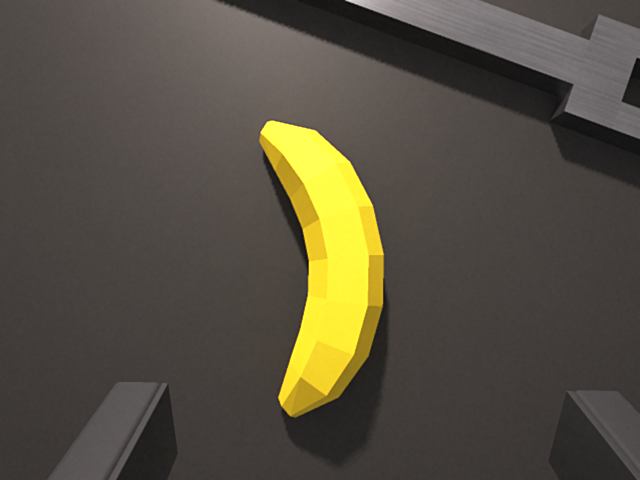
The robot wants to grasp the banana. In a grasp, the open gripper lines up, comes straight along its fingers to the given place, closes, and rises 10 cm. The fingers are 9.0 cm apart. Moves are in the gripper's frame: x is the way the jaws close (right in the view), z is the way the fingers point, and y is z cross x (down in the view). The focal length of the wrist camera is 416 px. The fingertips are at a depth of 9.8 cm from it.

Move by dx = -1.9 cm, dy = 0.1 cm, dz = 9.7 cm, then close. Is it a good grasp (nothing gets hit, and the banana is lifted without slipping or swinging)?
Yes.

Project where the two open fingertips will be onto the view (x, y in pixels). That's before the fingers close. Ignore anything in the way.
[206, 261] and [403, 264]

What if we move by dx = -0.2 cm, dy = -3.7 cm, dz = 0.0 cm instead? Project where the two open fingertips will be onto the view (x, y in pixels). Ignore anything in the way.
[144, 276] and [584, 283]

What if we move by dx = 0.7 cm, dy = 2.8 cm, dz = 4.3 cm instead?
[243, 392] and [497, 397]

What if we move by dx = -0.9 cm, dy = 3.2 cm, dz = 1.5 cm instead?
[174, 465] and [478, 471]

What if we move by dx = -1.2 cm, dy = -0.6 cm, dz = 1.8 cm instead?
[150, 351] and [480, 357]

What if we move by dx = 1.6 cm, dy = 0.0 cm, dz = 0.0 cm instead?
[239, 420] and [623, 427]

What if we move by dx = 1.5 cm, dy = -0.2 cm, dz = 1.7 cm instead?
[248, 368] and [578, 374]
